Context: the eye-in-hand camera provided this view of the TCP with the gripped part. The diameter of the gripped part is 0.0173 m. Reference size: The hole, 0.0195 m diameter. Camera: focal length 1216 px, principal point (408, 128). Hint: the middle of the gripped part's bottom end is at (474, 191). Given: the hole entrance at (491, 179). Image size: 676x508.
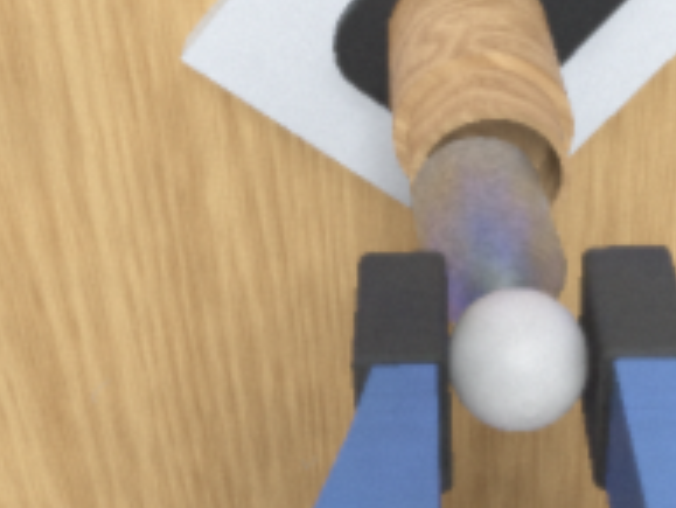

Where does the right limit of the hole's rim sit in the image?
(562, 169)
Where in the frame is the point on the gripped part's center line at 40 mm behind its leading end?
(527, 400)
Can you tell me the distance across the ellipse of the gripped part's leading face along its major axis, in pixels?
122 px
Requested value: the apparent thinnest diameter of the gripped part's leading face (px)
100 px
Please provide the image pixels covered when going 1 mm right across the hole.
7.4
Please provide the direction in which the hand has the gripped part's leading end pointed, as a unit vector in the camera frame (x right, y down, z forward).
[-0.09, -0.51, 0.86]
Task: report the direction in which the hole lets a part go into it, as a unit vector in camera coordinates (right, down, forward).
[-0.03, -0.52, 0.85]
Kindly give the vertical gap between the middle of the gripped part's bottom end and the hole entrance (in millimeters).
3.8 mm
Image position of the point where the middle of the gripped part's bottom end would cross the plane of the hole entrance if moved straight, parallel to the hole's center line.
(472, 175)
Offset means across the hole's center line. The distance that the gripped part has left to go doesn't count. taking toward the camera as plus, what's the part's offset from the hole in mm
+1.2 mm
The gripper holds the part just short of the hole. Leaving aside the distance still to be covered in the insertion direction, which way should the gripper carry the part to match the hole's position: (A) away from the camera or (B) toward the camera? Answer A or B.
A
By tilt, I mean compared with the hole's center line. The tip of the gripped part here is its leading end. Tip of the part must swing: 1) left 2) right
2
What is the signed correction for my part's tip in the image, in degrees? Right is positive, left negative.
3.4°
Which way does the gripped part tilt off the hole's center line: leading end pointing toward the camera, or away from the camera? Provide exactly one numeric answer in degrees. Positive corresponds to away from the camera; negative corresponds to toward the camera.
0.5
